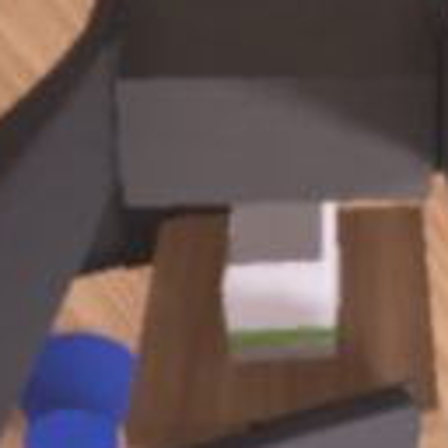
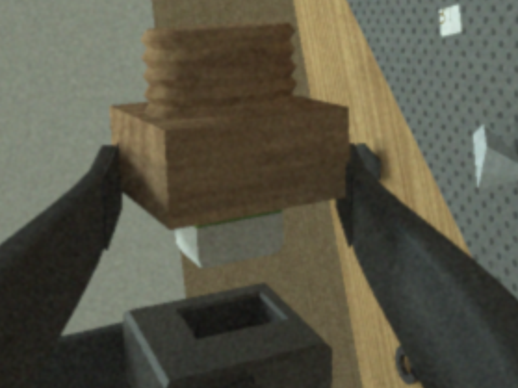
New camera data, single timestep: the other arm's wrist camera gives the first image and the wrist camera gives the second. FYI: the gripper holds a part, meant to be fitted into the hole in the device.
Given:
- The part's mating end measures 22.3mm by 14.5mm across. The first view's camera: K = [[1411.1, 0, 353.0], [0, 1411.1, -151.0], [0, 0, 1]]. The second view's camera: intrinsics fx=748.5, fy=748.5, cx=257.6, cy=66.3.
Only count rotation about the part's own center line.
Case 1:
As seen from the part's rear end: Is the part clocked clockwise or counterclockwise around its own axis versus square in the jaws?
Counterclockwise
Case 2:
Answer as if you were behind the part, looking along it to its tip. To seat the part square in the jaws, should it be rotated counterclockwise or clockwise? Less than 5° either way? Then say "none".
Clockwise
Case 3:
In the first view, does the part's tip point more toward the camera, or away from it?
Toward
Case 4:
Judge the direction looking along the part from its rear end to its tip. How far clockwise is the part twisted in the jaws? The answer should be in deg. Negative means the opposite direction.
-24
